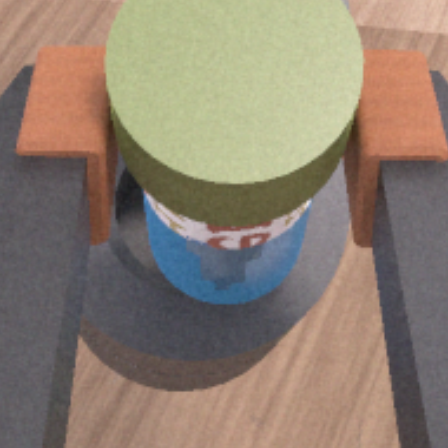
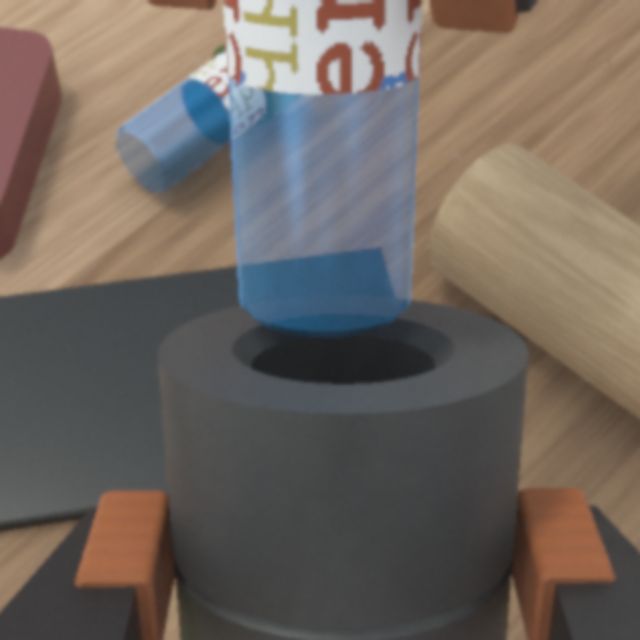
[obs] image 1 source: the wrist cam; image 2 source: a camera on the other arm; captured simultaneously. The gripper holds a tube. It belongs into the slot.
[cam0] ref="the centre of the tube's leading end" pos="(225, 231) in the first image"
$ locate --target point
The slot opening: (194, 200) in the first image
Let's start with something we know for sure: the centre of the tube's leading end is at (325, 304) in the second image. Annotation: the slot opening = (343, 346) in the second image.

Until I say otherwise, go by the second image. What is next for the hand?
Swing the tube's rear end 7 deg away from the camera, pivoting on its leading end. Shift the tube 1.8 mm right and 4.9 mm towards the camera. Then guide it straight in.
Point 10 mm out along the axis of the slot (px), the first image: (198, 181)
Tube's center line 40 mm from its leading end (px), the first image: (233, 88)
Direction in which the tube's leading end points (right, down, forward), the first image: [-0.02, 0.40, 0.92]
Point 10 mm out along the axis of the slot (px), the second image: (343, 242)
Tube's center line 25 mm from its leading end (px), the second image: (323, 37)
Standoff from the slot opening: 2.7 mm
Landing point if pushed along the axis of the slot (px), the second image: (325, 330)
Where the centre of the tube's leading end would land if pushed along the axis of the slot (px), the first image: (224, 235)
